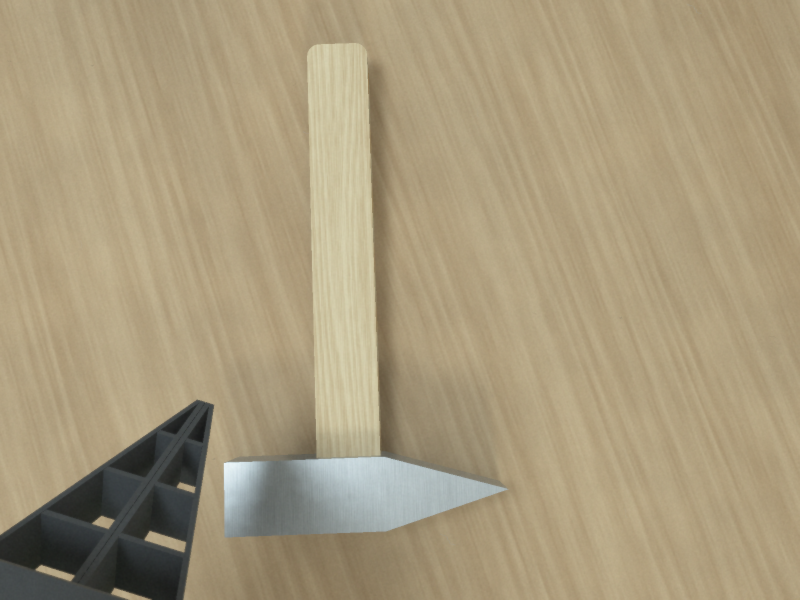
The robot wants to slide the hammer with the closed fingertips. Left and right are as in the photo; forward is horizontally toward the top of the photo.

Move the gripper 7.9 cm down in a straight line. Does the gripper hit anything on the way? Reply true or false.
true
